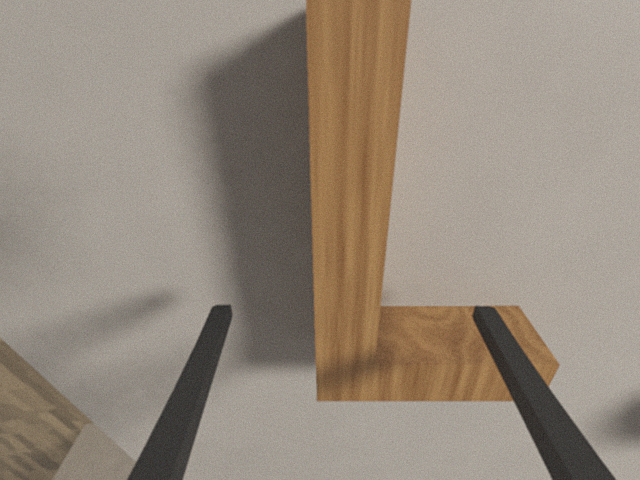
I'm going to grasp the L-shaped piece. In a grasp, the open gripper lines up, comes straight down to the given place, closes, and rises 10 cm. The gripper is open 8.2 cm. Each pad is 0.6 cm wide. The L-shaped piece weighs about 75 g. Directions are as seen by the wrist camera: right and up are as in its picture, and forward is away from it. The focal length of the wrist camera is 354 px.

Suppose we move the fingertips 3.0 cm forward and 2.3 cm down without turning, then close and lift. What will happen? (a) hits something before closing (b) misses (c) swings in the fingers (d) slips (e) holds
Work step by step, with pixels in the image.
Open fingertips: (250, 349) and (443, 351)
Their height above the table: 1.1 cm
Way in: a finger hits the L-shaped piece at (472, 387).
Answer: a
